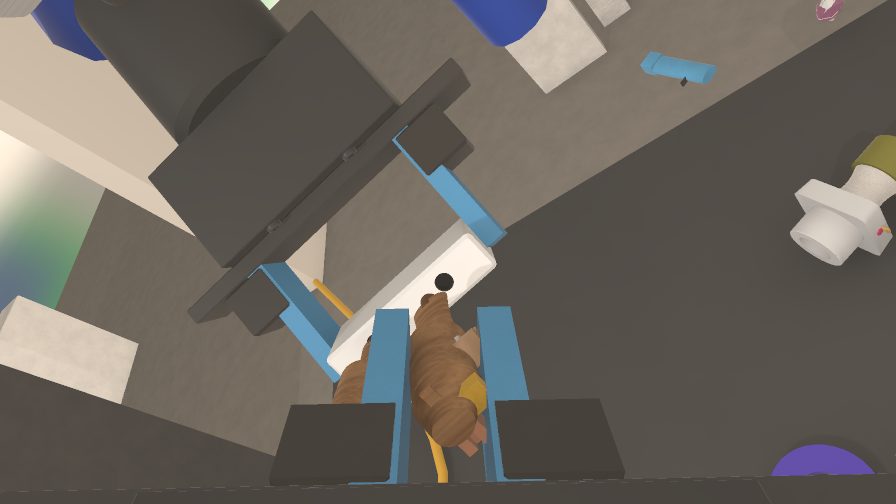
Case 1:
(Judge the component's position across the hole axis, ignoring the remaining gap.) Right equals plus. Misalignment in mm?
-4.1 mm

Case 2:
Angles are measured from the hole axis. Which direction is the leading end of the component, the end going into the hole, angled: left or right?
left

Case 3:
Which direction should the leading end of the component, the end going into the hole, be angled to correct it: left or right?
right

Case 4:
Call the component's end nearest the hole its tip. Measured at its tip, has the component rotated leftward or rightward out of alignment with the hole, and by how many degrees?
Leftward, 4°
